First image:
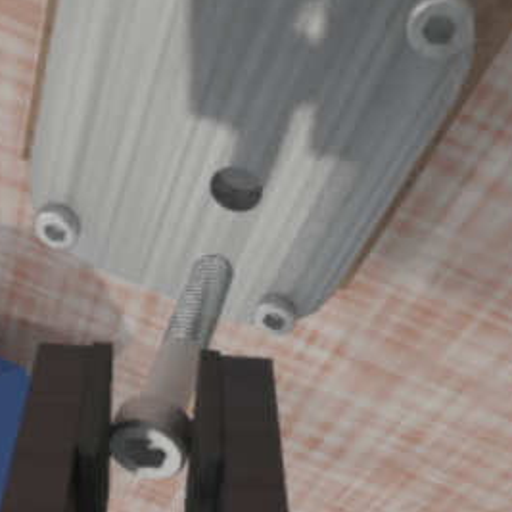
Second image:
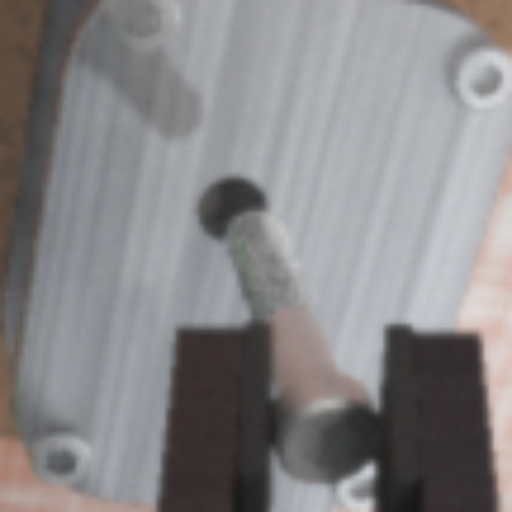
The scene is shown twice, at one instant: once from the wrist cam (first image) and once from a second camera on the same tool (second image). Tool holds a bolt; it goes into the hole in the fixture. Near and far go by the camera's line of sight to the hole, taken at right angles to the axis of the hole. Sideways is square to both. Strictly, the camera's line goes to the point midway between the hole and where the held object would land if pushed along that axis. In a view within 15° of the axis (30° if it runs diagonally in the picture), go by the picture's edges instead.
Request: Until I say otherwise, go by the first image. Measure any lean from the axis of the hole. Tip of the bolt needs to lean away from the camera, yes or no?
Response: No

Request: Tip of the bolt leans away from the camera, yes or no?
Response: Yes

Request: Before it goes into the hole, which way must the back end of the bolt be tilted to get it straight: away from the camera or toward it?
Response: The back end must be tilted 7° away from the camera.

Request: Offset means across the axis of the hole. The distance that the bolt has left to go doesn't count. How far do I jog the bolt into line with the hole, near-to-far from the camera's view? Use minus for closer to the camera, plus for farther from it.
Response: -2 mm

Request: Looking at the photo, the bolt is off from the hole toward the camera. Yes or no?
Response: No

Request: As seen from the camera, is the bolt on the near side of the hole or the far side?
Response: far
